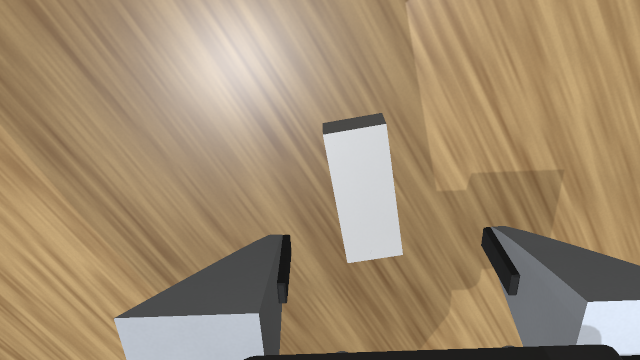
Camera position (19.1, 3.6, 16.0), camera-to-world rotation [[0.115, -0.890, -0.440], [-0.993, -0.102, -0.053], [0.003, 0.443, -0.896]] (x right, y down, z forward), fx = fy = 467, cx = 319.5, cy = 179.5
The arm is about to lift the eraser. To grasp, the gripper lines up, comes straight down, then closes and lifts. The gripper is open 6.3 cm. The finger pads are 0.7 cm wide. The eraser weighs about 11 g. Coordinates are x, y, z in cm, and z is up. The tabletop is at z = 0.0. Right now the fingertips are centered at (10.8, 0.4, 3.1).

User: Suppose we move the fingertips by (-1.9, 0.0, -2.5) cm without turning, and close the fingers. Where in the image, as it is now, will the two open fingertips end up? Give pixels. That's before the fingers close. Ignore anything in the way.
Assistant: (289, 248) and (449, 242)

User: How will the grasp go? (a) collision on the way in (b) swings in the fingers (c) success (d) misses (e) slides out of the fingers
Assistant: c
